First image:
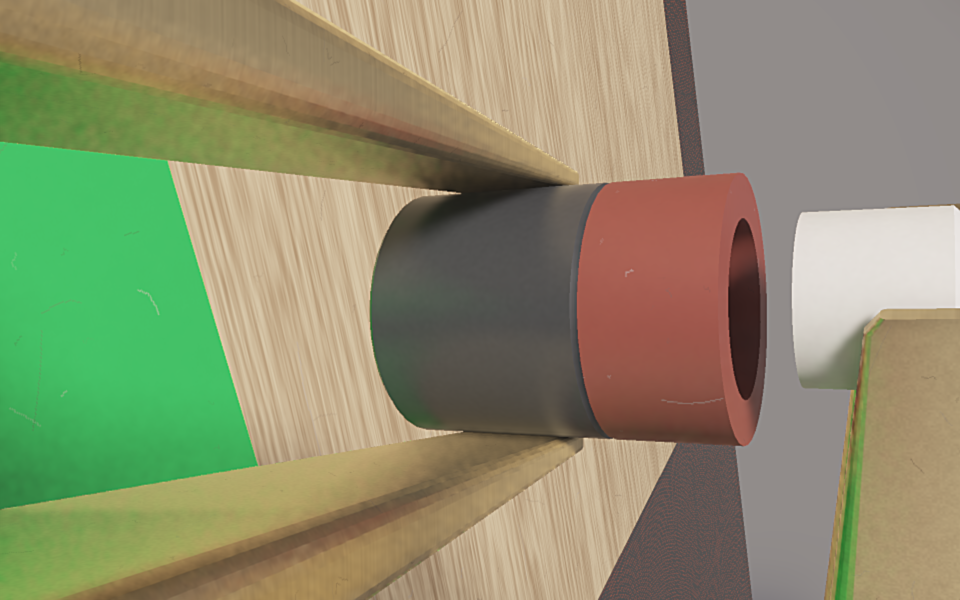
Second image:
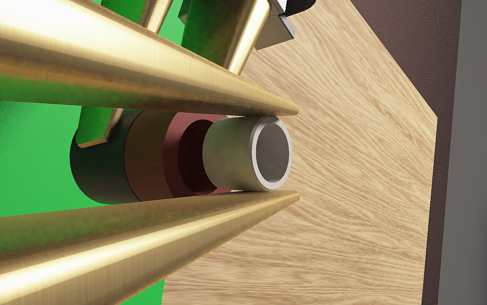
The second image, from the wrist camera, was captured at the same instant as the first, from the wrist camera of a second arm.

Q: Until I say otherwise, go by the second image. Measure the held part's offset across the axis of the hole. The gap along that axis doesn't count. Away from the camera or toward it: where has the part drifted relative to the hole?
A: Away from it
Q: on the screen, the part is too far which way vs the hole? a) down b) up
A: b
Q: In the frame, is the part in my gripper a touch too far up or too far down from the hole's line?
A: up
